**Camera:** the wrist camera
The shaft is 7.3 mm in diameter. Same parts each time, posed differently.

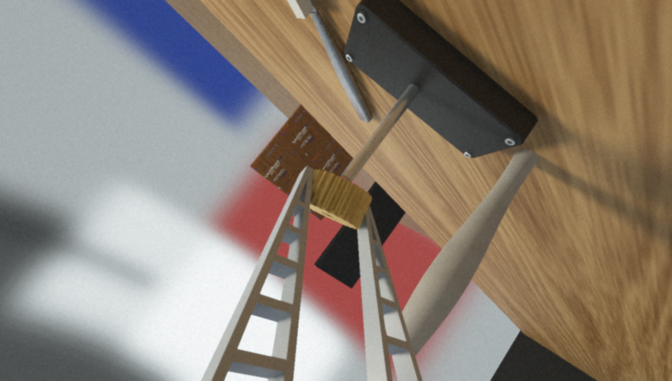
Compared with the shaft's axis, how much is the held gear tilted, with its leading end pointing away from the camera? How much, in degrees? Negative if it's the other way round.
+3
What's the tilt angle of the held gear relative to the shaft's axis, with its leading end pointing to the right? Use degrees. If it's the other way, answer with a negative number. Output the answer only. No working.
-11
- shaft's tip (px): [345, 179]

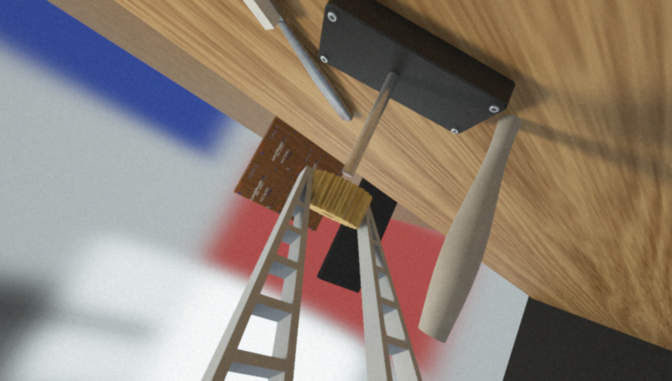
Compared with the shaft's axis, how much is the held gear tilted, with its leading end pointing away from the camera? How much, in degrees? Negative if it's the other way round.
0
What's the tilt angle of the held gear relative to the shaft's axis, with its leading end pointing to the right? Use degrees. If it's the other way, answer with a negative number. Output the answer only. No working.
0
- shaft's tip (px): [347, 174]

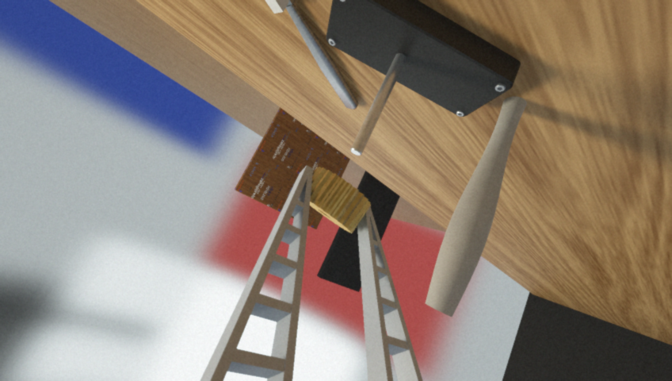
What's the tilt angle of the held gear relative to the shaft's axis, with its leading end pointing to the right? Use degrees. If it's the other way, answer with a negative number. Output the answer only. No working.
+10
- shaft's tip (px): [355, 152]

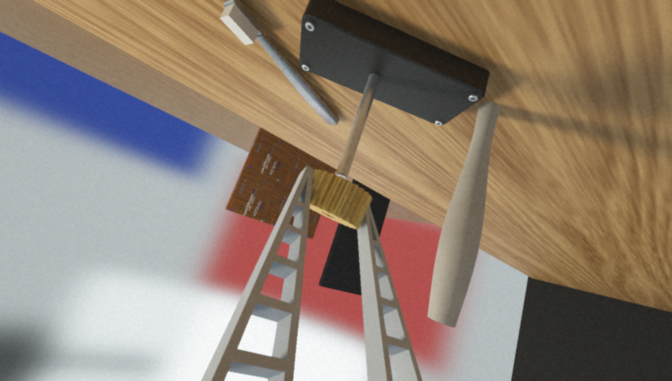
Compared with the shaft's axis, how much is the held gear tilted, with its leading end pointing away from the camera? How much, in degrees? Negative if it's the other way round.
-2
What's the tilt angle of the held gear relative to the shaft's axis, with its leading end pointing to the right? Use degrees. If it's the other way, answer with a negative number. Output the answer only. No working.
+7
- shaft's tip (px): [341, 176]

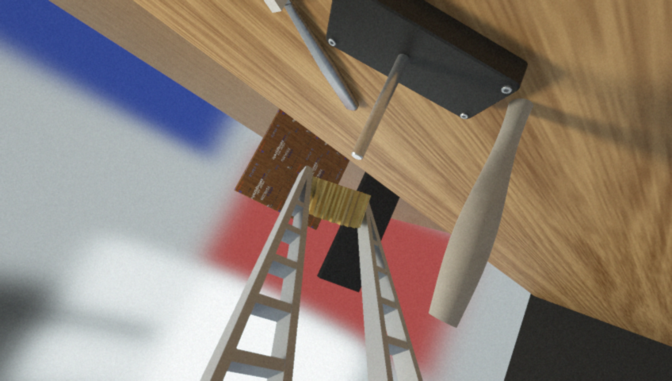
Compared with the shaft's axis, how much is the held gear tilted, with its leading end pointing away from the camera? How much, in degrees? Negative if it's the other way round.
-12
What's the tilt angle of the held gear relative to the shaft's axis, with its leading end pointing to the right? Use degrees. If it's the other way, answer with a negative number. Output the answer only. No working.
-7
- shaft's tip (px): [356, 157]
